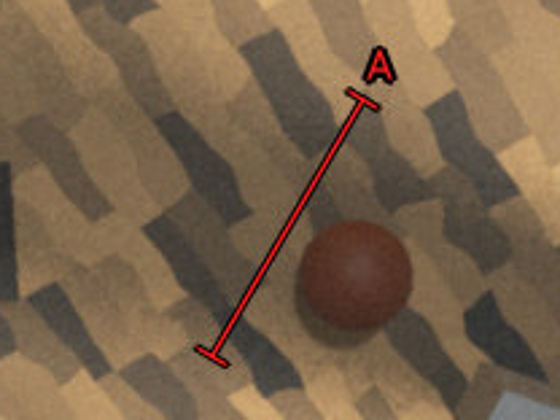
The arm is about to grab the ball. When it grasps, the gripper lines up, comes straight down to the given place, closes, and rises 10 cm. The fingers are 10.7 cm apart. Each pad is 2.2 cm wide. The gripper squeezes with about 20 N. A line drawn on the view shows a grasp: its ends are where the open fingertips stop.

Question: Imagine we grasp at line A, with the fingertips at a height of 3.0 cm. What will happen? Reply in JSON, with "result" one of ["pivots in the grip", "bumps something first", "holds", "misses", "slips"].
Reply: {"result": "misses"}
